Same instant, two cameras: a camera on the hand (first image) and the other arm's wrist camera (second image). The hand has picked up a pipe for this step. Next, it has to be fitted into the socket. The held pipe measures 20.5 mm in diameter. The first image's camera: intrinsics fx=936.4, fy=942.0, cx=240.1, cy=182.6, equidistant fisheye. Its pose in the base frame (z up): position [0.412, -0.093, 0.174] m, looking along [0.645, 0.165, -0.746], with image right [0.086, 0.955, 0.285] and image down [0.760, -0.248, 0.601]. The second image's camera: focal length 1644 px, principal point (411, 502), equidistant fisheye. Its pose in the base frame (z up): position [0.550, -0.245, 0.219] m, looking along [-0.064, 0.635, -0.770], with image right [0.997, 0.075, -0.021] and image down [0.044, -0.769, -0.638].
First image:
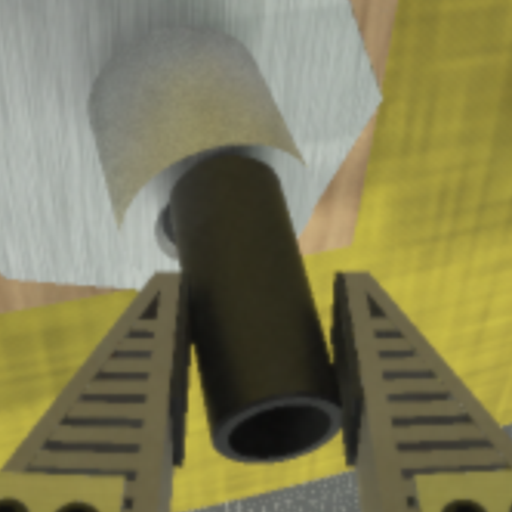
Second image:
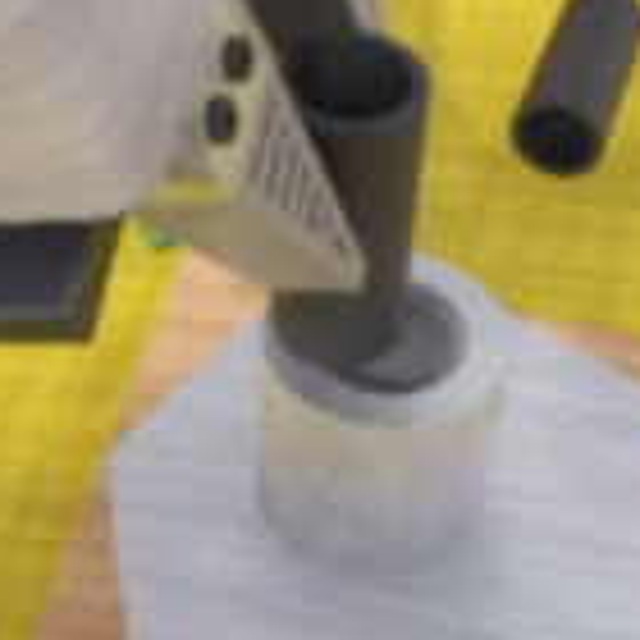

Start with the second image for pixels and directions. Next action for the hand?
Tilt the pipe's tail end 6° away from the viewer, pivoting on its tip. Shift the pipe 7.7 mm to the right and 1.2 mm toward the viewer. Then slide it straight in.
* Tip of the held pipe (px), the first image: (225, 197)
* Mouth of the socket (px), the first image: (220, 220)
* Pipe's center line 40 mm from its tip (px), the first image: (269, 386)
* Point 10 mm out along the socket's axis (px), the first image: (235, 259)
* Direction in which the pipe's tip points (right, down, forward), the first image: [-0.18, -0.71, 0.69]
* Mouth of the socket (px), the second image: (386, 333)
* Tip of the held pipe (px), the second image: (336, 314)
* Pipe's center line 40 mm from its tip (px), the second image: (349, 123)
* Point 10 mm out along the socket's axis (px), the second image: (391, 285)
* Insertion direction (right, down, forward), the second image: [-0.09, 0.62, 0.78]
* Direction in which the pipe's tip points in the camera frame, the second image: [-0.08, 0.53, 0.84]
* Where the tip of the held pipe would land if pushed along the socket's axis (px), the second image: (335, 322)
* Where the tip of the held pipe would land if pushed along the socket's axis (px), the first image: (222, 190)
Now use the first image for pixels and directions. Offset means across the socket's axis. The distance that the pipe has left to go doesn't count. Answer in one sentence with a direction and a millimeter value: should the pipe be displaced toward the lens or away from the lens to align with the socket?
It should be displaced 7.4 mm away from the lens.
